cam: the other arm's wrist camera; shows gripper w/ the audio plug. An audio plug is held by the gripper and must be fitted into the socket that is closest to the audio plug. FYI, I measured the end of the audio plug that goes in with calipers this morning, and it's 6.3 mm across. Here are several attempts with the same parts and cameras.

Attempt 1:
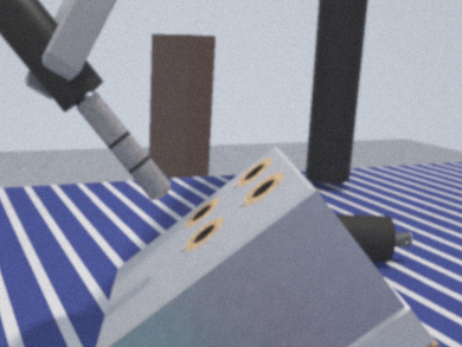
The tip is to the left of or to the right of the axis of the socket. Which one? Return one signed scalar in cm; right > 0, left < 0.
-0.1

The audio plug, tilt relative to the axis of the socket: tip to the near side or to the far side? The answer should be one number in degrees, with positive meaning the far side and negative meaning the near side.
-2.5

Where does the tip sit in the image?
[163, 194]

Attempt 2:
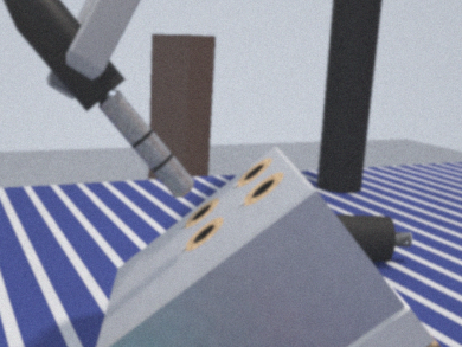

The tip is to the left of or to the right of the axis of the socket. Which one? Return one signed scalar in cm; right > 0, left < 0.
0.3

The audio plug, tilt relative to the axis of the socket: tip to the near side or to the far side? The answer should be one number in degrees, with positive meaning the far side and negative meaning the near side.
0.0

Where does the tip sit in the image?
[186, 191]

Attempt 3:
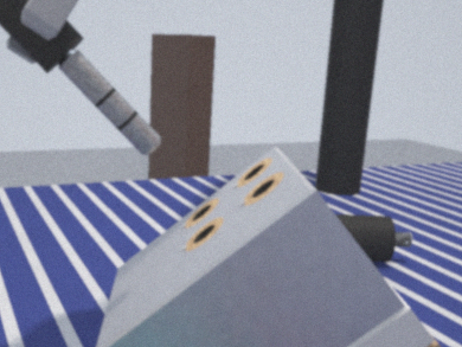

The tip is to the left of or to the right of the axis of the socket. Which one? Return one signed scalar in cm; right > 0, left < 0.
0.4

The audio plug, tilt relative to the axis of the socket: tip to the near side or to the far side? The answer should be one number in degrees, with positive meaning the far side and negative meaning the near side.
2.7

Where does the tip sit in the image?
[154, 148]

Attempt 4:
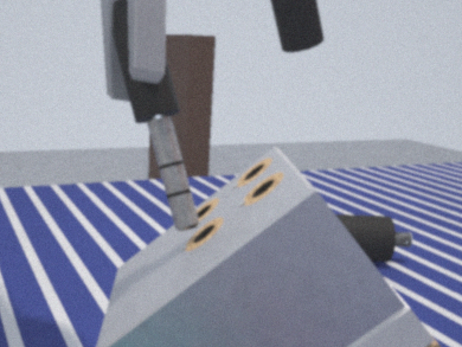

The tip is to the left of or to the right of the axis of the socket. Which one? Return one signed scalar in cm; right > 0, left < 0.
-0.2

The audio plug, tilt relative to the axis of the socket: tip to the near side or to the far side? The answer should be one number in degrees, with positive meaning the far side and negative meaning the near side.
-12.2

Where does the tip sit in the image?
[188, 229]
